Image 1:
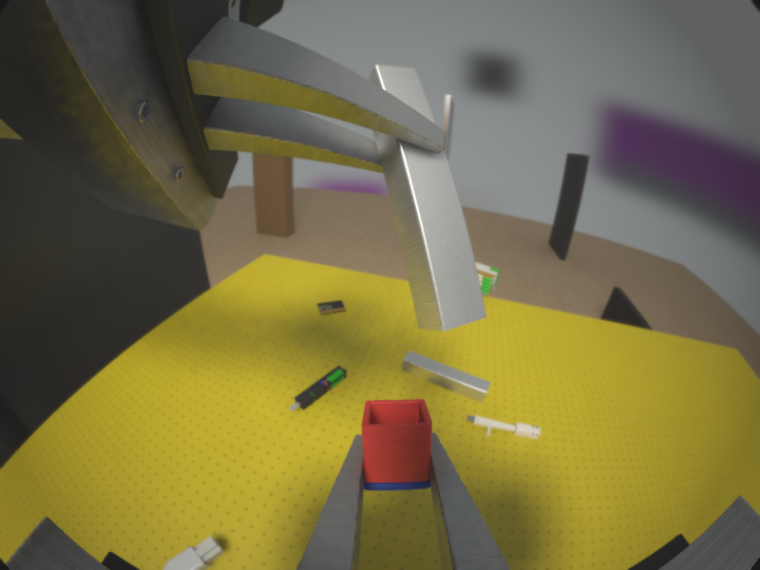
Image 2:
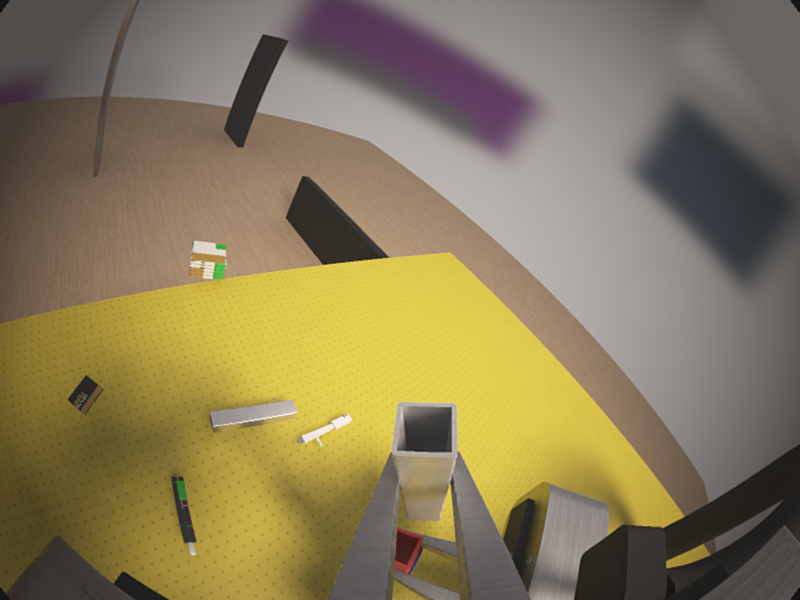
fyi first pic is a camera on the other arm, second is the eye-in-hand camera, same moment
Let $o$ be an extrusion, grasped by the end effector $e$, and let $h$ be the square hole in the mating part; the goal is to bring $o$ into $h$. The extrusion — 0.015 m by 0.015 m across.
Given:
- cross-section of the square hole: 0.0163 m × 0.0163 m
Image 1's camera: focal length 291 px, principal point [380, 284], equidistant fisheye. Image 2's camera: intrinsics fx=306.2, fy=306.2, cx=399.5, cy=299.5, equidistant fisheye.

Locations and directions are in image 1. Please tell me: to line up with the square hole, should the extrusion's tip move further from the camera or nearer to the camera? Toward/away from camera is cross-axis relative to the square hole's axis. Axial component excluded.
Further
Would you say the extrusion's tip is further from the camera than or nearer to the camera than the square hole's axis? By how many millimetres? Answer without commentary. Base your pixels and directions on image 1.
Nearer, 3 mm
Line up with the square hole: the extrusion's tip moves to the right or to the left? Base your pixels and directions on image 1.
Left
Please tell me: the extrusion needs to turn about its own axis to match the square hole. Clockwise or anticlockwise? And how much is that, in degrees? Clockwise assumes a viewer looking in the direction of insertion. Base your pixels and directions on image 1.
Clockwise, 19 deg
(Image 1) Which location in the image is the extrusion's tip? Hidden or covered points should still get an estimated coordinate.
[451, 323]
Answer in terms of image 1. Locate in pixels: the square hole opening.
[396, 411]
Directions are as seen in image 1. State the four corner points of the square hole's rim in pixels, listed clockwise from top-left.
[371, 402], [419, 401], [425, 421], [368, 423]
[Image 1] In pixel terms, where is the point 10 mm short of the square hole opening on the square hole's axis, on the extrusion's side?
[395, 382]
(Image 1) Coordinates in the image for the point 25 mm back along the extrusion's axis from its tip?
[433, 237]
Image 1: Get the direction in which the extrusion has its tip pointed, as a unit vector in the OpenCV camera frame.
[0.21, 0.98, -0.02]
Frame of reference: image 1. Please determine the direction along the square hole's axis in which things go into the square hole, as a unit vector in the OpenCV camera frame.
[0.02, 1.00, -0.01]
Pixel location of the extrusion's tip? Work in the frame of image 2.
[424, 505]
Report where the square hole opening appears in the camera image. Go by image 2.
[398, 545]
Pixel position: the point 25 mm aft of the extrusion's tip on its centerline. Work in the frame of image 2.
[424, 492]
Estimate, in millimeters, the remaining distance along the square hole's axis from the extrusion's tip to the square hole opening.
29 mm
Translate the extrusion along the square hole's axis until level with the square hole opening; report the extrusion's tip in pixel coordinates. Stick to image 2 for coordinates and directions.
[419, 525]
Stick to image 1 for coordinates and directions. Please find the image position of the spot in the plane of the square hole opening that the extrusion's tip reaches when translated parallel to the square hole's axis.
[449, 415]
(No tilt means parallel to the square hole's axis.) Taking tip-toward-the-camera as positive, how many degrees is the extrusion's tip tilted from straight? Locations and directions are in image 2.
-11 degrees
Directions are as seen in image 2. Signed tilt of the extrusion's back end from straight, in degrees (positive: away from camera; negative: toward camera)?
-11°
